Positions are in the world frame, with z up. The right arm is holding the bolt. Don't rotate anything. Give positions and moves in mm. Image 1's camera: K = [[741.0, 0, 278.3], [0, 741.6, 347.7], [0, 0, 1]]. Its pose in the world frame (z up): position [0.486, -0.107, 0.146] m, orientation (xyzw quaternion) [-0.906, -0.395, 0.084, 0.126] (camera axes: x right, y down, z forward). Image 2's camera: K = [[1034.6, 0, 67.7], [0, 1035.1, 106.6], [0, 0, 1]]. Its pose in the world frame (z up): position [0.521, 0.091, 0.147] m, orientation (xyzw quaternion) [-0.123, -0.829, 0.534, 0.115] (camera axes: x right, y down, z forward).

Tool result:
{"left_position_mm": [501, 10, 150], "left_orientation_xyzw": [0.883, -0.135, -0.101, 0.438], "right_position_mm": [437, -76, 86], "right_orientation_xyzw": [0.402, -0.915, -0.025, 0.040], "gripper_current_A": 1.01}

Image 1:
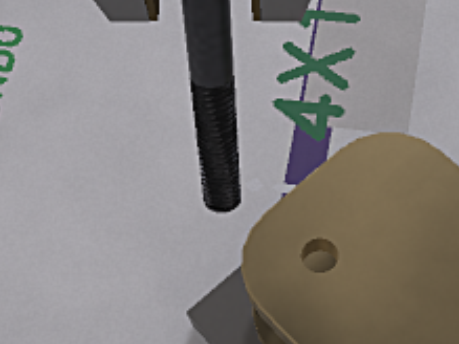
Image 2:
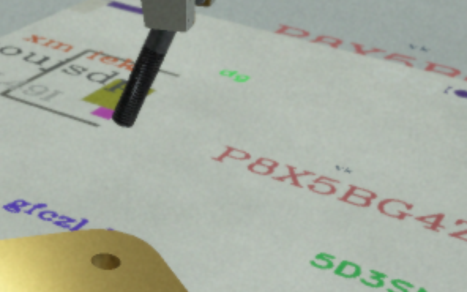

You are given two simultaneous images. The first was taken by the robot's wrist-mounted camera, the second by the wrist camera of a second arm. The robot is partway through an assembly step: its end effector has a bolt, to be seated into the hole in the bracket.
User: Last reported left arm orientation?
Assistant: [0.883, -0.135, -0.101, 0.438]

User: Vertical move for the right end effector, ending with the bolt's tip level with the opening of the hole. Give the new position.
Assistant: [437, -76, 61]
